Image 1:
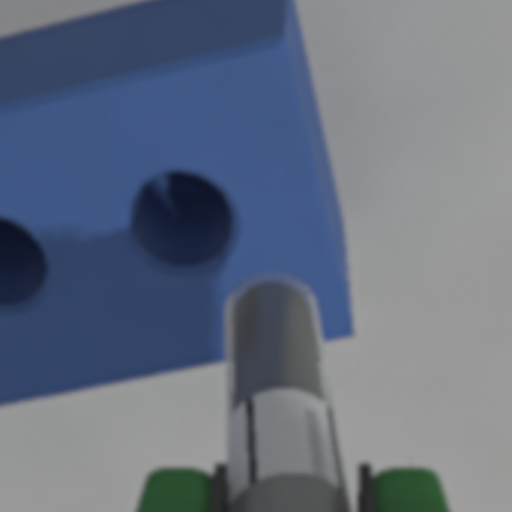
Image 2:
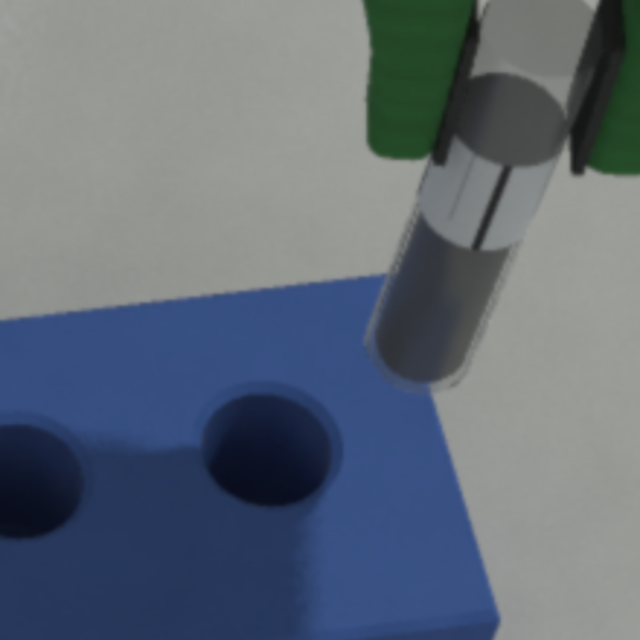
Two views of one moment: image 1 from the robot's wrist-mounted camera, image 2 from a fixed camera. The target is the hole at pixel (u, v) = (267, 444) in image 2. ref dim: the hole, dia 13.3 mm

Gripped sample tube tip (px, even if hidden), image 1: (270, 309)
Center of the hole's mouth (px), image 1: (181, 223)
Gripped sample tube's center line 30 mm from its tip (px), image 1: (285, 477)
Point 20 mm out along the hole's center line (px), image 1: (164, 303)
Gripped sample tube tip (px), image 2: (416, 353)
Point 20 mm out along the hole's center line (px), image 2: (291, 336)
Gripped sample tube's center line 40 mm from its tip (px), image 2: (520, 89)
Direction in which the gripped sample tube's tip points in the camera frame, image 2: [-0.07, 0.61, 0.79]
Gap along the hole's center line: 20 mm
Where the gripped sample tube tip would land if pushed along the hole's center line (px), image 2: (385, 460)
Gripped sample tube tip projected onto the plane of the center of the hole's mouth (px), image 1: (273, 229)

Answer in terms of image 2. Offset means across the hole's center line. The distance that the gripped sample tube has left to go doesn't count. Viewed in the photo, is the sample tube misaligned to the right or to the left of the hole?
Right

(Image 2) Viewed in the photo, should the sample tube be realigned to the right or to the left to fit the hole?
Left

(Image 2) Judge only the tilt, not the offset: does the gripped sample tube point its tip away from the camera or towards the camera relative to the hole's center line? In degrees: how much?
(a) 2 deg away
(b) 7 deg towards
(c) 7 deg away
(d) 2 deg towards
d

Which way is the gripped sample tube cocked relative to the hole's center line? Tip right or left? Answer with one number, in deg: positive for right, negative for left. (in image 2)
-3
